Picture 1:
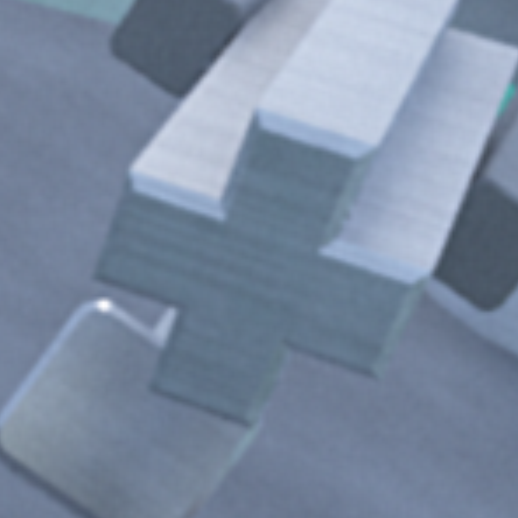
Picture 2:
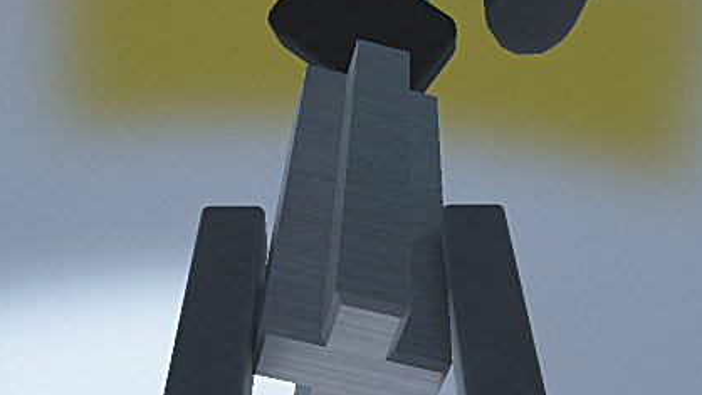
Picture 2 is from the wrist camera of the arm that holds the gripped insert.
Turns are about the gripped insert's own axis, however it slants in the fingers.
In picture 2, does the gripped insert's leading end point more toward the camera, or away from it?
Away

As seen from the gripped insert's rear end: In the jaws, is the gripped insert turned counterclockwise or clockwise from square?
Clockwise

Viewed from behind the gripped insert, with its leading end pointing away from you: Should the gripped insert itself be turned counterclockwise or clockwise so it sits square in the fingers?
Counterclockwise
